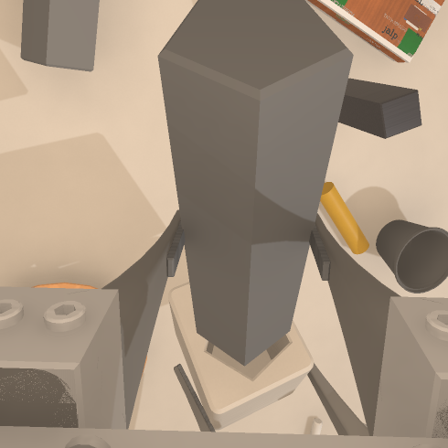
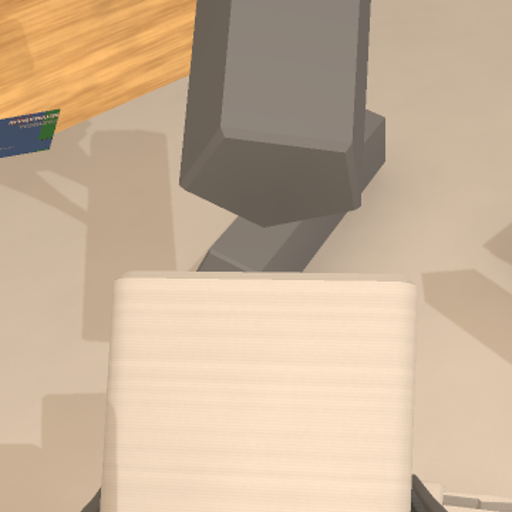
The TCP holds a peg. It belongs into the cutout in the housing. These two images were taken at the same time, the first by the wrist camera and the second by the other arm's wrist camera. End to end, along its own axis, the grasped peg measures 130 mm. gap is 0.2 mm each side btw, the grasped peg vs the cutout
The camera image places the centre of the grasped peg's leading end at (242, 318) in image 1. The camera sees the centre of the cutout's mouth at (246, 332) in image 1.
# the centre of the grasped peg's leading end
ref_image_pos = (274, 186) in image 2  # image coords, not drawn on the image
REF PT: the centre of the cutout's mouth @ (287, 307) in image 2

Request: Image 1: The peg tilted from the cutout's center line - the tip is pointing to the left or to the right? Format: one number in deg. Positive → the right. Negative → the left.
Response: 4
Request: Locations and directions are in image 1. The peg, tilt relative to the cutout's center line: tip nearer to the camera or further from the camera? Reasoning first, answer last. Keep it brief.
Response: If it were straight, the peg would be seen about 18° from end-on
It's seen about 25° from end-on
Its rear end leans 25 - 18 = 7° further from the camera, so its tip points nearer to the camera
Answer: nearer
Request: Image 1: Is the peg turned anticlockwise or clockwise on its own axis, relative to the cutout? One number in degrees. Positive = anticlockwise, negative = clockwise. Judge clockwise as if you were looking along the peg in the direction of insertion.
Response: -5
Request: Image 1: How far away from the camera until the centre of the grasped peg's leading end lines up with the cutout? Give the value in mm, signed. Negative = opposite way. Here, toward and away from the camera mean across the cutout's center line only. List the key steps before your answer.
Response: Image 1: tip at (242, 318), cutout at (246, 332)
Image 2: tip at (274, 186), cutout at (287, 307)
Let g be the gap along the axis, d the offset away from image 1's camera, and s the offset to the right in image 1
s ≈ -2.8 mm
In image 1 it looks 4.7 mm out along the axis: 0.29 g + 0.96 d + 0.02 s = 4.7
In image 2 it looks 22.9 mm out along the axis: 0.98 g - 0.16 d + 0.15 s = 22.9
Solving: g = 23.4 mm, d = -2.1 mm
Answer: 2.1
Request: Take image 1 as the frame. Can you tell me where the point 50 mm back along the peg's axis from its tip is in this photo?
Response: (245, 252)
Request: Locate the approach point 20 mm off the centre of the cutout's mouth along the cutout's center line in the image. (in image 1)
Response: (250, 317)
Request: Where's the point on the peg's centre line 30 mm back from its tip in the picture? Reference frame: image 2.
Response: (284, 49)
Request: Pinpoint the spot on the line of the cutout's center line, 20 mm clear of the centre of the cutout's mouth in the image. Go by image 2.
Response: (291, 204)
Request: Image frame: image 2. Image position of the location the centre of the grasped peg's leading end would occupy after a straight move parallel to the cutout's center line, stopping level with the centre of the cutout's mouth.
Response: (268, 306)
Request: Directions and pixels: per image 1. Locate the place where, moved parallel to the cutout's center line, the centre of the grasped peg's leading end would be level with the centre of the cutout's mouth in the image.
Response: (239, 335)
